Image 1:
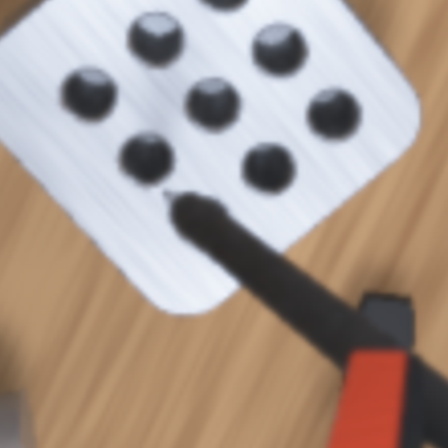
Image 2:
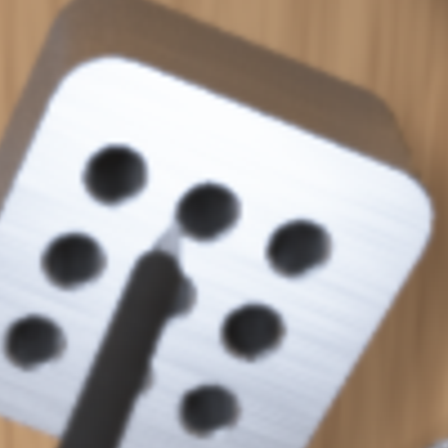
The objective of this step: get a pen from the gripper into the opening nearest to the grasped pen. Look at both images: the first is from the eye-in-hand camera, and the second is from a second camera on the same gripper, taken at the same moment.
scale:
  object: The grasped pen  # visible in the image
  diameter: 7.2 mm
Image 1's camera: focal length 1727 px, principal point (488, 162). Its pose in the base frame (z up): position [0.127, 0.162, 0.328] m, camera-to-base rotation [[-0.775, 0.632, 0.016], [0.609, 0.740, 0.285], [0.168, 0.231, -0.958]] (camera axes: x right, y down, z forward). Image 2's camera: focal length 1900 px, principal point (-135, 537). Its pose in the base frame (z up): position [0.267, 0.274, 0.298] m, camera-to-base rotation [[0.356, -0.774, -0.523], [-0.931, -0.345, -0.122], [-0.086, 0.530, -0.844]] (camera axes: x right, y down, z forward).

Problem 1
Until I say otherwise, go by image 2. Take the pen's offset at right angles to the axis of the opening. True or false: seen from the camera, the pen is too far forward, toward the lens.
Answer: True
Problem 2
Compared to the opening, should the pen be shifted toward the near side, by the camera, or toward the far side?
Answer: Toward the far side, 3.1 mm.
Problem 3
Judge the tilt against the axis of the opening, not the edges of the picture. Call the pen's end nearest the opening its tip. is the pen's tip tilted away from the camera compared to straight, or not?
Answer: no
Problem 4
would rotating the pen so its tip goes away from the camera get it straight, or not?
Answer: yes
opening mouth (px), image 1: (146, 160)
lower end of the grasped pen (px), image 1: (163, 191)
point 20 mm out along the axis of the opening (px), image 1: (143, 189)
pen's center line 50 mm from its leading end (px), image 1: (258, 267)
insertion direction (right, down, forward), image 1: [-0.17, -0.23, 0.96]
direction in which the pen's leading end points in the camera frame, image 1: [-0.44, -0.20, 0.88]
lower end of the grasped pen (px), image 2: (180, 214)
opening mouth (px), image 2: (207, 212)
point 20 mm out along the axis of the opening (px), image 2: (217, 268)
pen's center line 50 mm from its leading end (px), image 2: (100, 417)
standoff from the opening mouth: 6.3 mm
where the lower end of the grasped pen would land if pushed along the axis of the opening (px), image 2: (178, 197)
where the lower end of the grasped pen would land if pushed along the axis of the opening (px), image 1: (163, 182)
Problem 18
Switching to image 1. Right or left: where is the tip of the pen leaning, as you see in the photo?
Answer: left
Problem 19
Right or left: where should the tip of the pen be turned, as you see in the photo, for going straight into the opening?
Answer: right
